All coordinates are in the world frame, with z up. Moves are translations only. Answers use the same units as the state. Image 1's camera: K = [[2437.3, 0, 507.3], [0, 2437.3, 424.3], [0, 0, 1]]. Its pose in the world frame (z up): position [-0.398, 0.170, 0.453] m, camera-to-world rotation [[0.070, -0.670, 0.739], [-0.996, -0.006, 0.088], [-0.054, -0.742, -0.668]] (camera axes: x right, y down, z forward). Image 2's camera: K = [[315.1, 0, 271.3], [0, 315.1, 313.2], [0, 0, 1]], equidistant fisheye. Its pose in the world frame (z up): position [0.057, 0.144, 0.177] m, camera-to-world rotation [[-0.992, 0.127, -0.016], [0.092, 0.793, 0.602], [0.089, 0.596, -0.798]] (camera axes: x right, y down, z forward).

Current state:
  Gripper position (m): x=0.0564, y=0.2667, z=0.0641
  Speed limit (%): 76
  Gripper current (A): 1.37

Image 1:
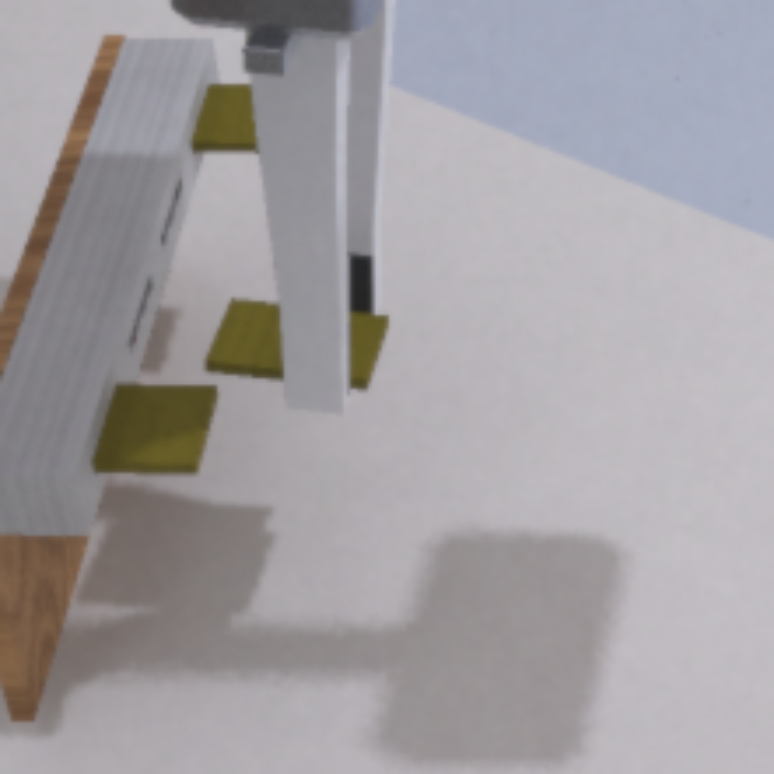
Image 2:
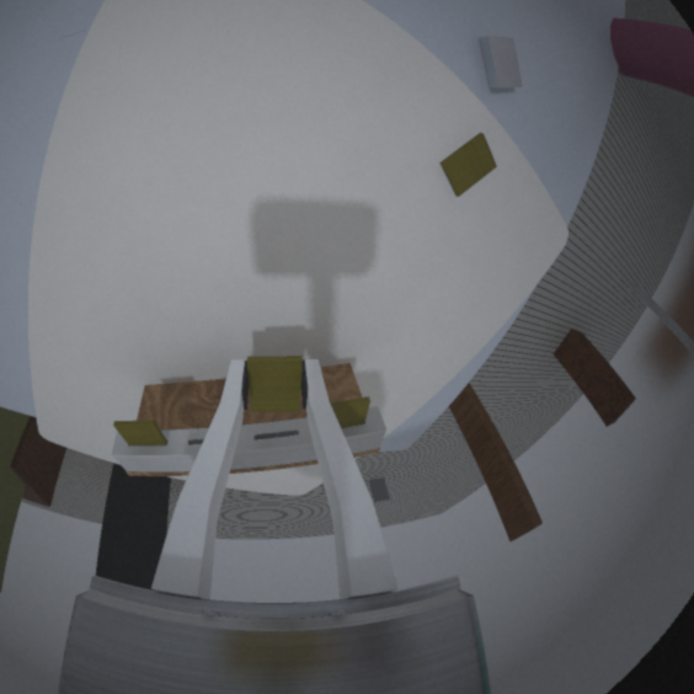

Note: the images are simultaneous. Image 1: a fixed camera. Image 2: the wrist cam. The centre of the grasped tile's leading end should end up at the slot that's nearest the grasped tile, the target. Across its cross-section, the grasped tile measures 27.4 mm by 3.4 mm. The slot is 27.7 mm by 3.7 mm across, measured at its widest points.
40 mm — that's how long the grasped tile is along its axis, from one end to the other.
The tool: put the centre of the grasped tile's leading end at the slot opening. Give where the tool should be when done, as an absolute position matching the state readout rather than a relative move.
x=0.0577, y=0.2856, z=0.0695
